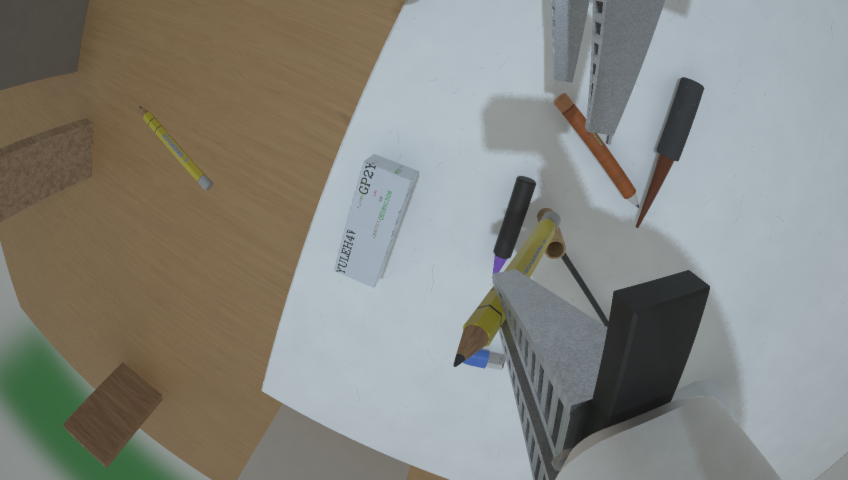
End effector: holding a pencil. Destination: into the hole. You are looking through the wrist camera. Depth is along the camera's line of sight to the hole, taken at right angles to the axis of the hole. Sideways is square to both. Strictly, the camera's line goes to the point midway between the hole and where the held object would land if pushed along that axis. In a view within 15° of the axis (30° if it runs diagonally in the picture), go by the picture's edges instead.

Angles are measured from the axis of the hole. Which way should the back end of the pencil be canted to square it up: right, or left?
It should be canted right.
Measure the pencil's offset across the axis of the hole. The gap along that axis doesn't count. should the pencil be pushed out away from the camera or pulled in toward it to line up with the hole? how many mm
pushed out away from the camera, 23.1 mm
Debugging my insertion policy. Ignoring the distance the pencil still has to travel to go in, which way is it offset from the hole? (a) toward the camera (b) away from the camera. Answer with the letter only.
a
